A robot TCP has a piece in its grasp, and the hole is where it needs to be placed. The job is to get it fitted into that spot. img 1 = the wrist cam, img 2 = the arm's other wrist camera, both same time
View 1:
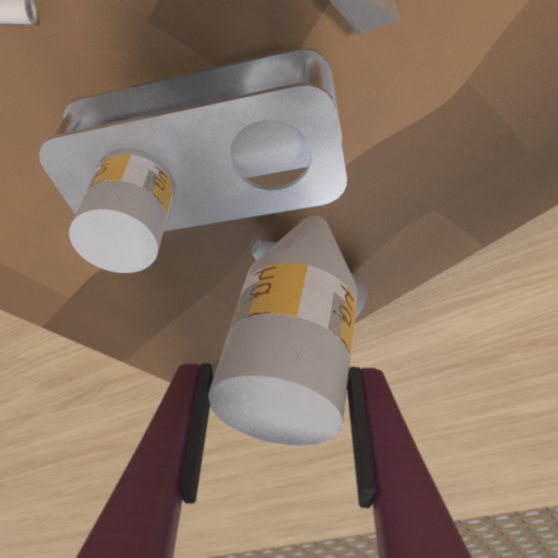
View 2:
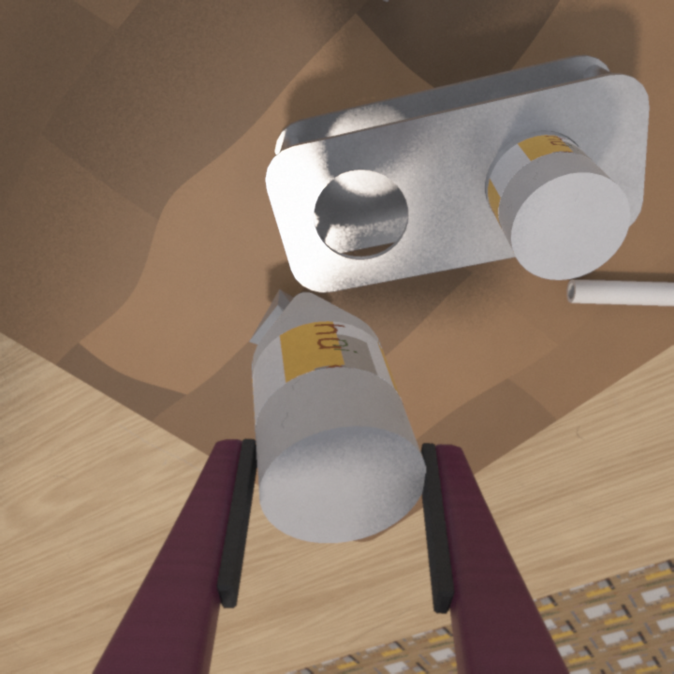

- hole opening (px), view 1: (270, 157)
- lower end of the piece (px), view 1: (315, 224)
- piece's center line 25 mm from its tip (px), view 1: (299, 295)
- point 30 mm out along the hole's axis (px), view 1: (267, 217)
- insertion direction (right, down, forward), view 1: [0.02, -0.73, 0.68]
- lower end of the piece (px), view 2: (305, 304)
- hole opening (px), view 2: (360, 217)
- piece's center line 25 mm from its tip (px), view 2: (319, 370)
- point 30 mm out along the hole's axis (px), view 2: (362, 268)
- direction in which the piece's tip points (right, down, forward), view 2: [-0.15, -0.56, 0.81]
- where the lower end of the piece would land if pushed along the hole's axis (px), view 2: (313, 233)
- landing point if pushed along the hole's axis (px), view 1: (311, 144)
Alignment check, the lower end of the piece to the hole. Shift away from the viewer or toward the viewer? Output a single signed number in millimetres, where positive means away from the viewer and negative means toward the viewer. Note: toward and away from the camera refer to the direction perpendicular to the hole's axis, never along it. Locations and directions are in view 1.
+4.8
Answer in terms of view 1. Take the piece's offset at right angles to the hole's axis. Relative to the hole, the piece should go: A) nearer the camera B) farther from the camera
B
